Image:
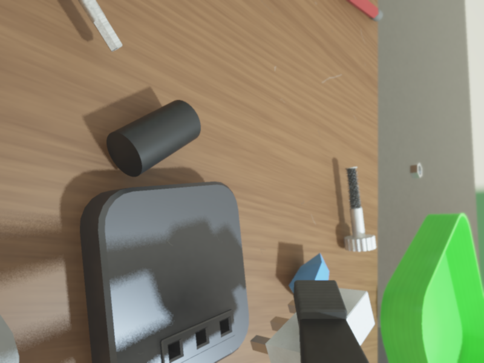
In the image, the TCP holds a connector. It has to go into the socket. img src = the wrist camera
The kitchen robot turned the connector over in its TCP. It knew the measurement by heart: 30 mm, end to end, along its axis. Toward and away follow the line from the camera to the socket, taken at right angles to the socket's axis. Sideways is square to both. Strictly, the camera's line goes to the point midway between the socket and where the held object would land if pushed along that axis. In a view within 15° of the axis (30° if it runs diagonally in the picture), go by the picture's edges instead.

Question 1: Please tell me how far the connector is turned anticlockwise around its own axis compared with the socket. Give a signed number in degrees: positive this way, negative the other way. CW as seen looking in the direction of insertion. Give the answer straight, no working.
+14
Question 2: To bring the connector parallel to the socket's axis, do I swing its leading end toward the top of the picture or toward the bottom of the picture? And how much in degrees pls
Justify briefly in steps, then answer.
Leading end at (273, 323)
10 mm back along its center line: (296, 327)
If it were straight, that would be at (296, 327)
The difference has a component of 0.0 px toward the top of the picture
At about 2.98 px/mm, that's 0.0 / 2.98 = 0.0 mm
Its tail end leans asin(0.0 / 10) = 0° that way
So: 0 degrees
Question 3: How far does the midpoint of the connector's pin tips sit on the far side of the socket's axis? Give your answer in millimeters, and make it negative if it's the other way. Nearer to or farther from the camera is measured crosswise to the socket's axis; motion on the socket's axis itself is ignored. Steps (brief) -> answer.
Leading end at (273, 323), socket at (202, 337)
Gap along the axis ≈ 16.1 mm
Pushed straight in, it lands at (242, 316)
Its miss has a component of 33.9 px further from the camera
Scale that way ≈ 1.82 px/mm
Offset = 33.9 / 1.82 = 18.6 mm
So: +18.6
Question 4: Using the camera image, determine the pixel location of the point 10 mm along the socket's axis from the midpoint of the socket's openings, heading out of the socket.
(222, 343)
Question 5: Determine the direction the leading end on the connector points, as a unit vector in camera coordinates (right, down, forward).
[-0.74, 0.09, 0.67]
